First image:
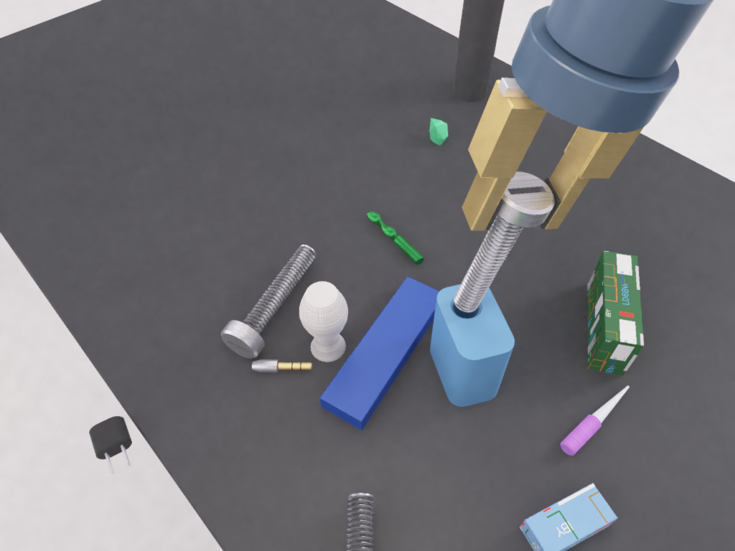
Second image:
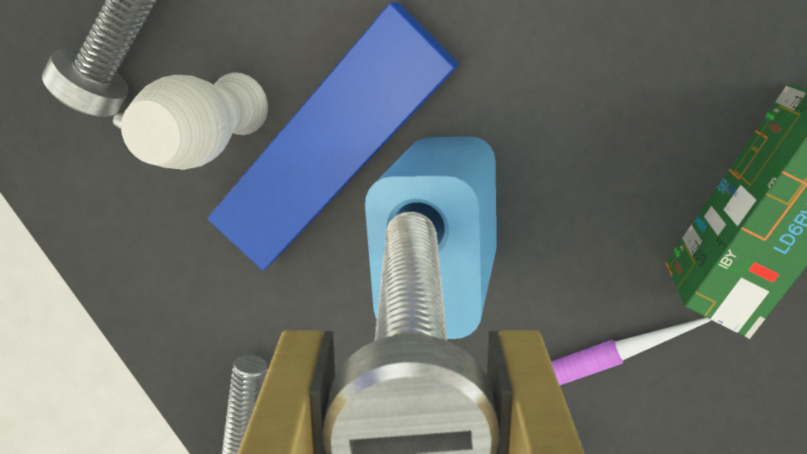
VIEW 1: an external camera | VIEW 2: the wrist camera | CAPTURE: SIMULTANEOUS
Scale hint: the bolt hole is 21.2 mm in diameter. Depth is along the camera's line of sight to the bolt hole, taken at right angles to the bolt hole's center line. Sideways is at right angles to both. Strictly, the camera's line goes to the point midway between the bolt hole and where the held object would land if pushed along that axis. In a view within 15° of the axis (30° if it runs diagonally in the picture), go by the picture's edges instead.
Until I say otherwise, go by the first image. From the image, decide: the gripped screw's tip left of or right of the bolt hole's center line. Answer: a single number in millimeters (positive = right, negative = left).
-1.1
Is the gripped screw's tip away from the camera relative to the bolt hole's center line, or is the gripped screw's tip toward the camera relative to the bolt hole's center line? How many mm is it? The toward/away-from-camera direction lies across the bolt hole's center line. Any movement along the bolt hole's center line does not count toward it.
1.1 mm toward
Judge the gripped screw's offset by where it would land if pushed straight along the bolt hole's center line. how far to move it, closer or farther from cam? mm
farther, 1.1 mm
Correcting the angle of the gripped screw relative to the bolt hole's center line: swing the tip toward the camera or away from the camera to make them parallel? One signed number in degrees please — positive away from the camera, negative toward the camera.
4
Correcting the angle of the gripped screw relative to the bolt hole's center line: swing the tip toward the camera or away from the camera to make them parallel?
Away
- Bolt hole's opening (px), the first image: (466, 305)
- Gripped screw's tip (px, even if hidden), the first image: (465, 302)
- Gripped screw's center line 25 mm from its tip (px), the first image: (475, 283)
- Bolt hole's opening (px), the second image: (417, 229)
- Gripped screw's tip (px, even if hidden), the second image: (411, 234)
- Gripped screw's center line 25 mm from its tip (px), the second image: (411, 260)
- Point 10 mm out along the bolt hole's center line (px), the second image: (412, 237)
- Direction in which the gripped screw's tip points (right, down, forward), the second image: [0.00, -0.36, 0.93]
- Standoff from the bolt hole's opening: 5.5 mm
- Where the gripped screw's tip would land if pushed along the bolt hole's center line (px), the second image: (413, 230)
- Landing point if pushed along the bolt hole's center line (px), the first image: (464, 306)
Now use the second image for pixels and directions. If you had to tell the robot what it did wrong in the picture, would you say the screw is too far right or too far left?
I'd say it's too far left.
